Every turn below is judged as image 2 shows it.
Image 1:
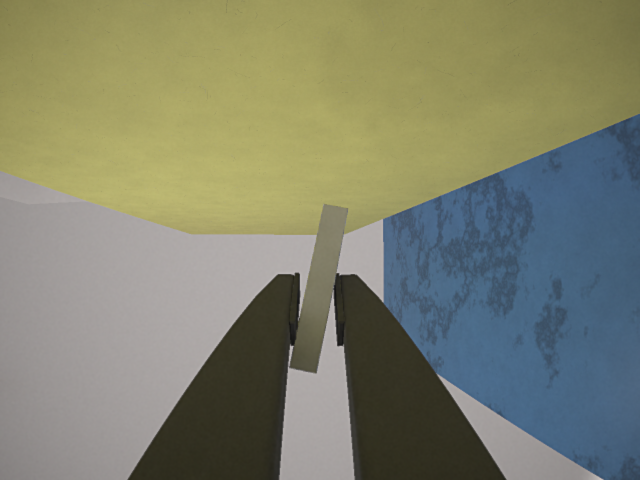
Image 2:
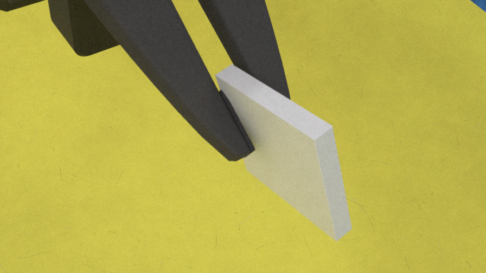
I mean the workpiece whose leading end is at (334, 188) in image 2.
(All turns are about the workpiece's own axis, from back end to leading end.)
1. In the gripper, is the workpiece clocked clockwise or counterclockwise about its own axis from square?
Counterclockwise
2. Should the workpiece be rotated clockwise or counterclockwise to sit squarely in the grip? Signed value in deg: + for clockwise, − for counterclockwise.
11
